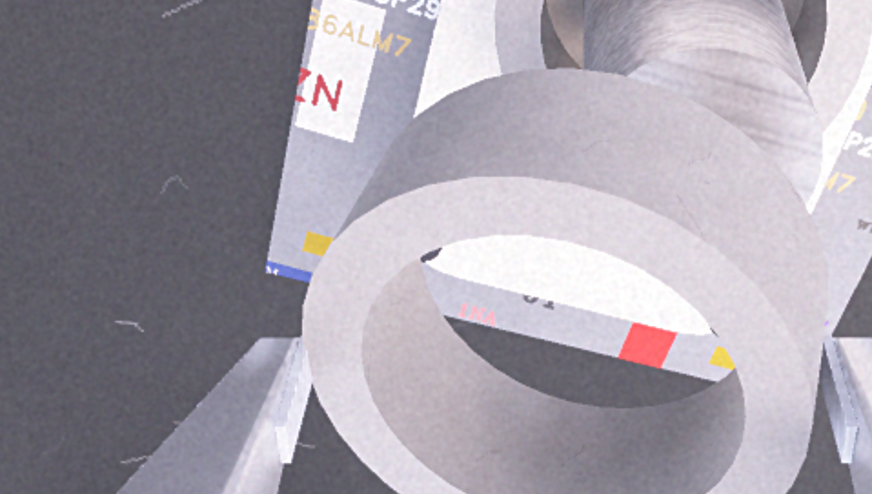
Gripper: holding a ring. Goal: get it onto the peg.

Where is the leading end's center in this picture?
(589, 278)
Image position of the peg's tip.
(702, 162)
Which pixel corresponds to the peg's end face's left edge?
(582, 171)
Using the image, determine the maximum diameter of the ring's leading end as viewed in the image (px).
474
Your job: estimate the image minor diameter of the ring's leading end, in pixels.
363
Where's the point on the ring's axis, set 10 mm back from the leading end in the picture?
(567, 343)
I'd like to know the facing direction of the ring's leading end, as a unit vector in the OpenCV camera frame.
[0.23, -0.67, 0.71]
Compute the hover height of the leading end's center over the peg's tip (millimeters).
11
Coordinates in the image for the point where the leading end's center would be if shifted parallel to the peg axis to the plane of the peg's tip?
(589, 221)
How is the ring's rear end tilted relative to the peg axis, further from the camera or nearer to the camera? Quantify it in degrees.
4.8° further
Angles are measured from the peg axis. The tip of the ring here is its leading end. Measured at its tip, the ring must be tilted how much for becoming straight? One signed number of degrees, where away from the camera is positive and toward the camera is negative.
+4.8°
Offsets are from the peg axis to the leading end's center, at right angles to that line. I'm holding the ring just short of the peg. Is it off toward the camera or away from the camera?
It's off away from the camera.
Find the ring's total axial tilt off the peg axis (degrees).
13.8
